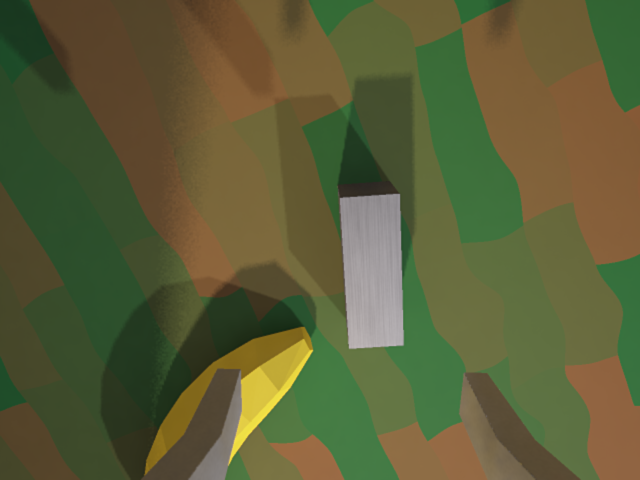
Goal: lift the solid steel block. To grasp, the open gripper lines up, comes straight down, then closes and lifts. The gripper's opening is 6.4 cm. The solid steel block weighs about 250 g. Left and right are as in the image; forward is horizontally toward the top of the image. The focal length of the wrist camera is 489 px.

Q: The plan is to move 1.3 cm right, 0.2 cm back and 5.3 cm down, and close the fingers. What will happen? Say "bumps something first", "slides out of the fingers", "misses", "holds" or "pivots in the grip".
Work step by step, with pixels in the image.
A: Open fingertips: (296, 316) and (458, 318)
Their height above the table: 1.6 cm
Way in: clear.
The fingers overlap it by 0.9 cm from their tips.
Width at the pads: 2.1 cm
Once gripped, the pads press on it head-on.
Weight: about 250 g
Center of mass: (369, 263), 2.2 cm horizontally from the middle of where it's gripped
The pads can hold that.
Answer: holds

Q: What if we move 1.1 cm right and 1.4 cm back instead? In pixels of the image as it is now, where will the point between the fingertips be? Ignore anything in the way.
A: (388, 433)

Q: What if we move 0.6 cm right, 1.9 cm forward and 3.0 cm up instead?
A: (387, 398)
